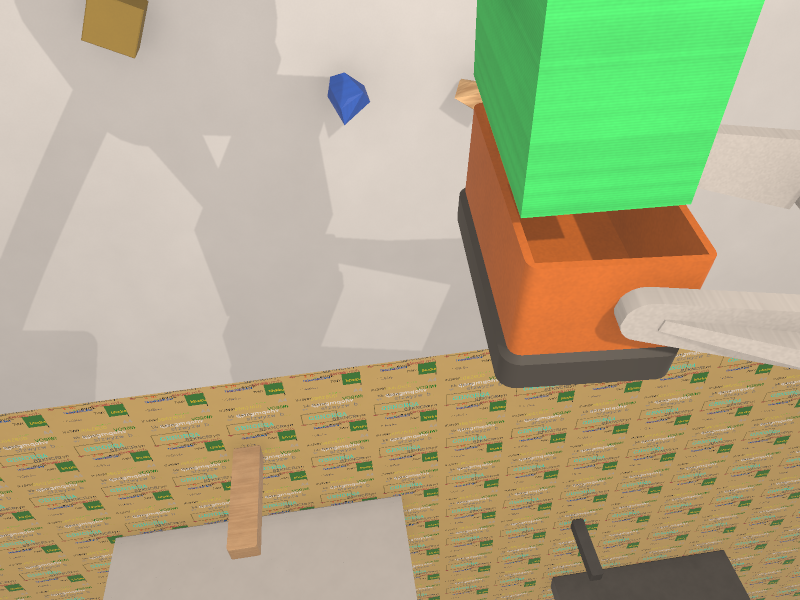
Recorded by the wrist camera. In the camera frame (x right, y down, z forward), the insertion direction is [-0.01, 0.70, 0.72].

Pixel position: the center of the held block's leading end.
[567, 131]
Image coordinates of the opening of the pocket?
[579, 170]
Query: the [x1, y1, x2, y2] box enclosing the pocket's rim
[480, 101, 709, 263]
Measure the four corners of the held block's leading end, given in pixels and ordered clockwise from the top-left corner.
[473, 75], [602, 65], [691, 204], [520, 218]
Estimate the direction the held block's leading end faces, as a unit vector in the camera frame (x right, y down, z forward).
[0.04, 0.69, 0.72]
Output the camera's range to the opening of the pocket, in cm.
15.1 cm
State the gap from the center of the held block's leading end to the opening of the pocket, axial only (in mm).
4.9
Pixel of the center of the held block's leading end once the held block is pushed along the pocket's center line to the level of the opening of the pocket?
[563, 150]
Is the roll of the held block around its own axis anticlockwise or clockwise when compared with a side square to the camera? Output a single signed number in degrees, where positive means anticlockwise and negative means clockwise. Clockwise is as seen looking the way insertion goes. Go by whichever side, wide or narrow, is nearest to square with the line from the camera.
+20
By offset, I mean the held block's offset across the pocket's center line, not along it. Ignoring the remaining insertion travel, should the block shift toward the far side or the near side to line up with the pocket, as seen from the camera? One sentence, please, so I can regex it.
It should shift toward the near side.
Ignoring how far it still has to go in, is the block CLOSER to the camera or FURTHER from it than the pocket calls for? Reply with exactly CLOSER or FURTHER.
FURTHER
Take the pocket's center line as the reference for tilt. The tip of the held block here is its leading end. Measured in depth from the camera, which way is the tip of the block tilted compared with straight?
Away from the camera
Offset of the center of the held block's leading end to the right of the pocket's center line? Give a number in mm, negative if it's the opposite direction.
-4.5
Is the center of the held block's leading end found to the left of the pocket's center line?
Yes
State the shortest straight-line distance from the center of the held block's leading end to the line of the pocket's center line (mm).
8.4
